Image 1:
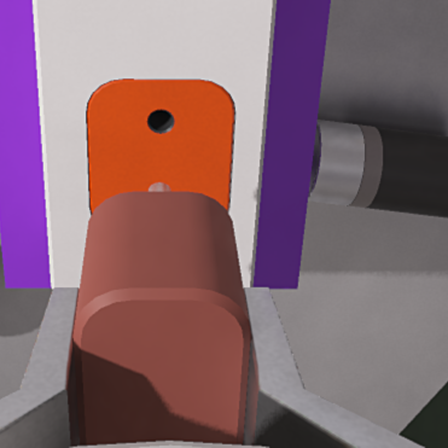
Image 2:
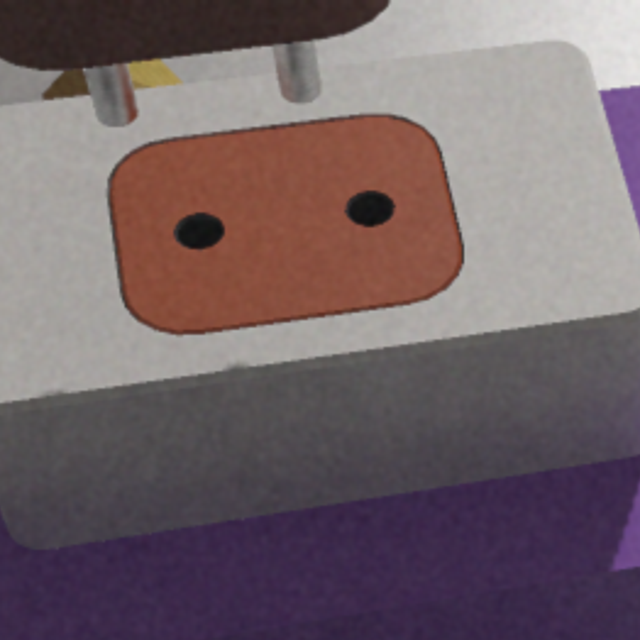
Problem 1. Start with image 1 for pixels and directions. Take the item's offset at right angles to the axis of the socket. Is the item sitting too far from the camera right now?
Yes
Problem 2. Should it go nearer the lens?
Yes
